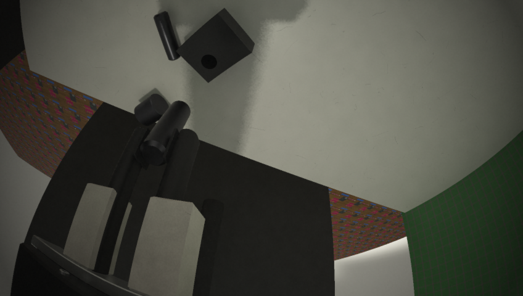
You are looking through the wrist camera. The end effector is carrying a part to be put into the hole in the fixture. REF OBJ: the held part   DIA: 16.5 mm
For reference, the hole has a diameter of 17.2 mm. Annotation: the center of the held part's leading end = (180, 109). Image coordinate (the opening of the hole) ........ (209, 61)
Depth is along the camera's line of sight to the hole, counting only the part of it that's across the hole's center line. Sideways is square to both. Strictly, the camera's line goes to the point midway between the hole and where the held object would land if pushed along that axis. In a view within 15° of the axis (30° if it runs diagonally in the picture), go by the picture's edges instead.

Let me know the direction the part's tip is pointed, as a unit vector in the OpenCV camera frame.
[-0.07, -0.56, 0.83]
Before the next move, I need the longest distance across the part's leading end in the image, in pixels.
16
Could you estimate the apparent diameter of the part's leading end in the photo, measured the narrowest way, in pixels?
15
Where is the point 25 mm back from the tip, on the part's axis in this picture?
(170, 125)
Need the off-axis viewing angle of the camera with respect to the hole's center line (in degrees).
31
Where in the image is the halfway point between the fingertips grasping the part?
(165, 136)
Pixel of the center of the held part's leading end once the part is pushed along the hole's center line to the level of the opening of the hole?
(208, 62)
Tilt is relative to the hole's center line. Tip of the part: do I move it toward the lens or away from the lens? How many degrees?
Toward the lens, 17°
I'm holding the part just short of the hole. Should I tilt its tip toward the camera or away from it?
Toward the camera.
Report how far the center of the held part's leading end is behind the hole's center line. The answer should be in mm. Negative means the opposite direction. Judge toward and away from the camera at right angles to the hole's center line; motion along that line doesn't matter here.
+0.2
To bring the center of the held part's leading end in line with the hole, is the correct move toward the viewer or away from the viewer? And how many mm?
0.2 mm toward
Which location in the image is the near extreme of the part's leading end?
(184, 103)
